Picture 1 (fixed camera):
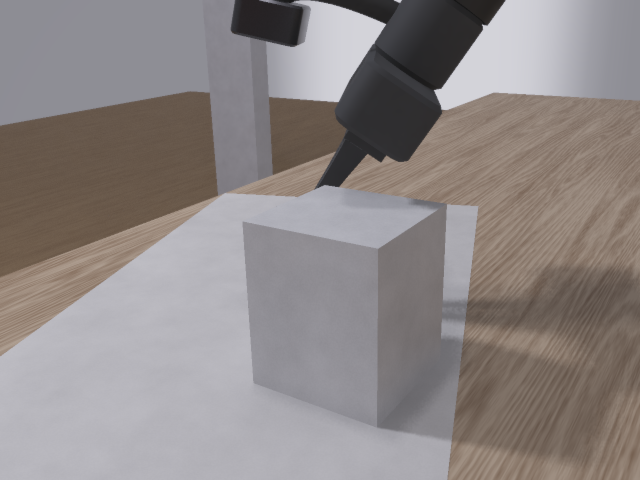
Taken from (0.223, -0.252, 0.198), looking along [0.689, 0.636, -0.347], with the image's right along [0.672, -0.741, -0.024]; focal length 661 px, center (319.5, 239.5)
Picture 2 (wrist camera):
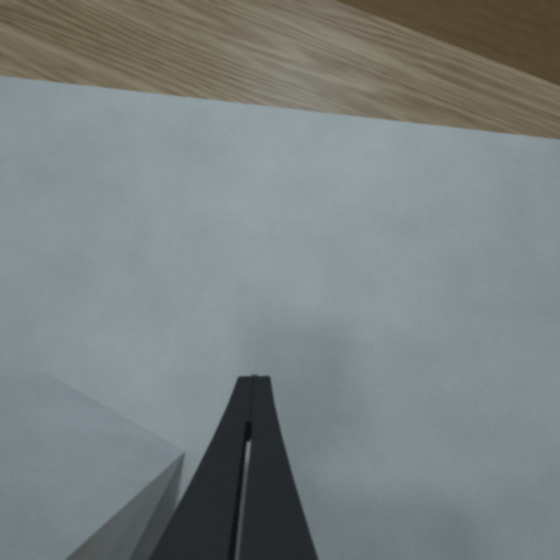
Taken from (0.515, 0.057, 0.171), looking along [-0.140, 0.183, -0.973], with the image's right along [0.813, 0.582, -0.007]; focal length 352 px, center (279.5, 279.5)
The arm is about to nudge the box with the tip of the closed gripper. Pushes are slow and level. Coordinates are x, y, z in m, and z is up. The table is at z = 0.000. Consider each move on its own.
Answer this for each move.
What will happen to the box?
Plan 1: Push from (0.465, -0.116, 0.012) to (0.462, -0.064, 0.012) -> It slides, and turns clockwise by about 5° (seen from above).
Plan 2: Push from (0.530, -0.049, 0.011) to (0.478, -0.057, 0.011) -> It slides, and turns clockwise by about 20° (seen from above).
